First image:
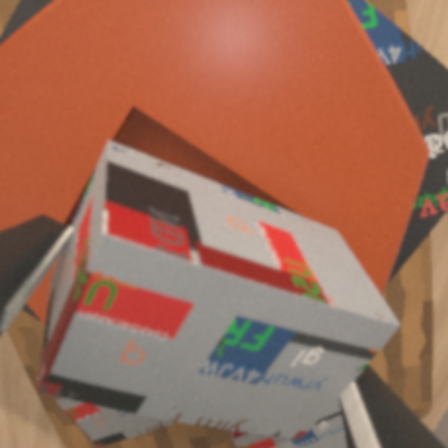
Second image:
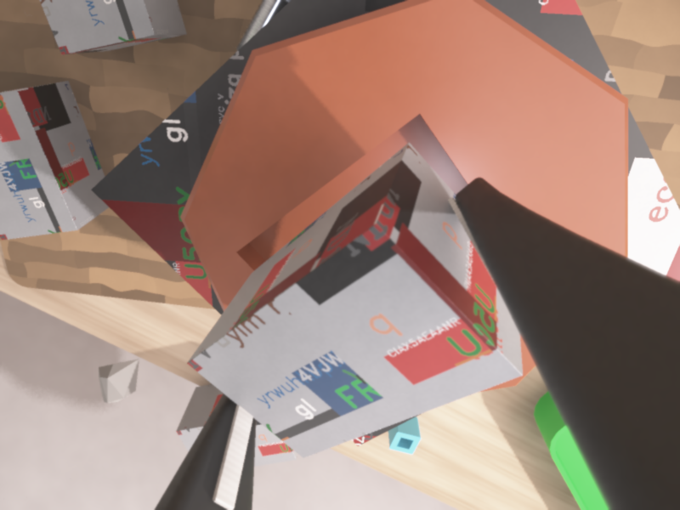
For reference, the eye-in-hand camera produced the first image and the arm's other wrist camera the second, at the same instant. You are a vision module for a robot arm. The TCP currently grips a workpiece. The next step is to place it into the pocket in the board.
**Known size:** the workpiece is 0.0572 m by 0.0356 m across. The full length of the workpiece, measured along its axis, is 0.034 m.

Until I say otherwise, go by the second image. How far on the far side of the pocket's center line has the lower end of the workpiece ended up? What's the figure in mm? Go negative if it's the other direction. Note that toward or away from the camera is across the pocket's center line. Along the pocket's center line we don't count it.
+1

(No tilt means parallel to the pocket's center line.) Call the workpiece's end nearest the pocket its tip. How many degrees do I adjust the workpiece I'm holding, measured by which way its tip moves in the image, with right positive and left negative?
-14°

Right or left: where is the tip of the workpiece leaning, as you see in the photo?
right

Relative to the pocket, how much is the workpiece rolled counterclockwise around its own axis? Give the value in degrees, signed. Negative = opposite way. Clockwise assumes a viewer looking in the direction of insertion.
+7

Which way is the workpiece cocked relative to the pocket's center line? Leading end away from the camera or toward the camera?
Toward

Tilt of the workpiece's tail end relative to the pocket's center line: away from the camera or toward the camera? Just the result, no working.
Away
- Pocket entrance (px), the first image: (196, 237)
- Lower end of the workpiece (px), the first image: (196, 253)
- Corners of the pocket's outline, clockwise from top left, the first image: (133, 105), (339, 240), (250, 347), (57, 233)
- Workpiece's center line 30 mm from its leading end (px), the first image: (220, 347)
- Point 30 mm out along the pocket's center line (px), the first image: (185, 297)
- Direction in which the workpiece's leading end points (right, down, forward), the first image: [-0.21, -0.48, 0.85]
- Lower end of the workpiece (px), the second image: (369, 267)
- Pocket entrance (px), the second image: (365, 243)
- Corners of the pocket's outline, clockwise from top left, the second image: (236, 252), (419, 113), (501, 233), (323, 343)
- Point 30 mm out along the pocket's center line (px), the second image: (368, 302)
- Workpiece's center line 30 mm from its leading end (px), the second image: (337, 352)
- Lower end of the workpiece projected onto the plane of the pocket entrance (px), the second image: (367, 247)
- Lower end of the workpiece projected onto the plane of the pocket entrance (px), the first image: (199, 234)

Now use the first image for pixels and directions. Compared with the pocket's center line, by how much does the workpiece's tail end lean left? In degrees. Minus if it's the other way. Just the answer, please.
-13

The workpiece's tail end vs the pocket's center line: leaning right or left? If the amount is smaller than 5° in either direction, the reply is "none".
Right
